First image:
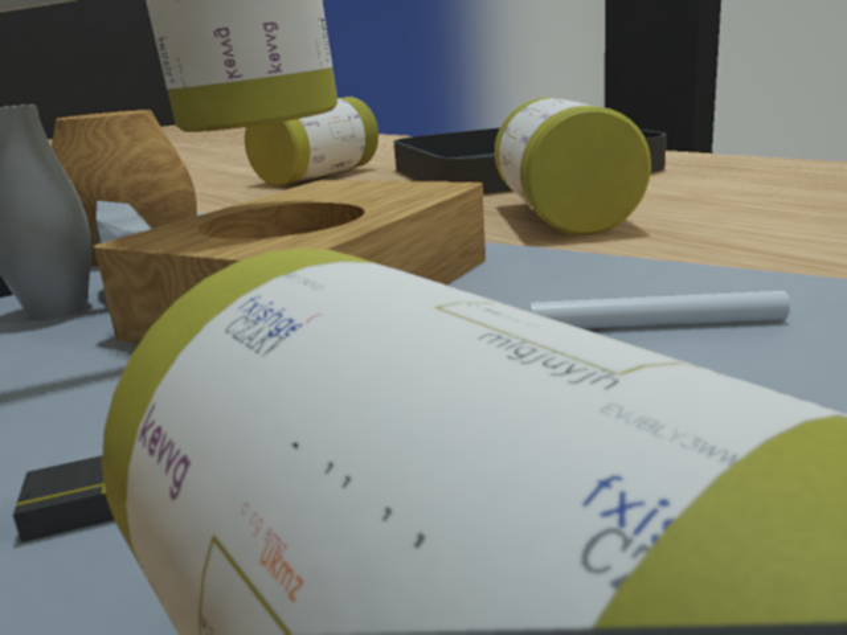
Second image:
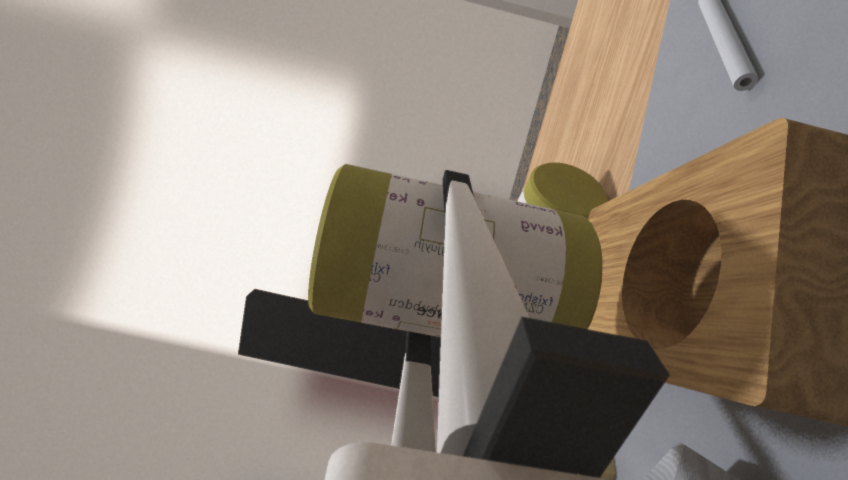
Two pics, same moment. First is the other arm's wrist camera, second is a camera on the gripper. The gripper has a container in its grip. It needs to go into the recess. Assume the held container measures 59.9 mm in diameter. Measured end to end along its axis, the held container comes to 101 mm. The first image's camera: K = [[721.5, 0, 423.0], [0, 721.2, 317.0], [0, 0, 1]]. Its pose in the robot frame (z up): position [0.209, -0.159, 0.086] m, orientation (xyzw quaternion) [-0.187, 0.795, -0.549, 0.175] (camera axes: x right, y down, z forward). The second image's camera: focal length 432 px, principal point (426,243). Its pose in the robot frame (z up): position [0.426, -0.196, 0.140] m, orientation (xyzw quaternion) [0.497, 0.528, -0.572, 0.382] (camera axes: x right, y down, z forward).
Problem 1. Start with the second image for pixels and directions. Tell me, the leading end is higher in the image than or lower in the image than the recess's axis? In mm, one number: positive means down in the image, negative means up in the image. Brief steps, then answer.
Leading end at (566,286), recess at (663,273)
Gap along the axis ≈ 35.2 mm
Pushed straight in, it lands at (645,304)
Its miss has a component of 34.3 px down in the image
Scale that way ≈ 2.41 px/mm
Offset = 34.3 / 2.41 = 14.2 mm
So: +14.2
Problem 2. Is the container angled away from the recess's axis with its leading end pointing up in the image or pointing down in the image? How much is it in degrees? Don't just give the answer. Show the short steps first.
Leading end at (566,286)
50 mm back along its center line: (451,262)
If it were straight, that would be at (450,259)
The difference has a component of 2.9 px down in the image
At about 2.43 px/mm, that's 2.9 / 2.43 = 1.2 mm
Its tail end leans asin(1.2 / 50) = 1° that way, so its leading end points up in the image
So: Up, 1°
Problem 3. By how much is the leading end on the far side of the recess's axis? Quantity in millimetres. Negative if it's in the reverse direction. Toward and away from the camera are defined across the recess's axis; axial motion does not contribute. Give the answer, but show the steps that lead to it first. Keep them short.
The second image: leading end at (566,286), recess at (663,273)
The first image: leading end at (259,119), recess at (282,218)
Let g be the gap along the axis, d the offset away from the second image's camera, and s the offset downward in the second image
s ≈ 14.2 mm
In the second image it looks 33.2 mm out along the axis: 0.85 g + 0.53 d - 0.02 s = 33.2
In the first image it looks -3.4 mm across the axis (right is positive): 0.79 d - 0.62 s = -3.4
Solving: g = 35.1 mm, d = 6.8 mm
So: +6.8
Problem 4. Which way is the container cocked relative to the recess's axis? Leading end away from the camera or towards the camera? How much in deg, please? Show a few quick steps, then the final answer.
If it were straight, the container would be seen about 68° from end-on
It's seen about 66° from end-on
Its tail end leans 68 - 66 = 2° towards the camera, so its leading end points away from the camera
So: Away, 2°
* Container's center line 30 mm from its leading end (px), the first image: (242,34)
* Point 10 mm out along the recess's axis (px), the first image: (279,192)
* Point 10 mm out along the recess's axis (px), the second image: (640,267)
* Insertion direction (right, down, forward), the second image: [0.97, 0.23, 0.05]
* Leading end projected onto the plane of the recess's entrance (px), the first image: (273,212)
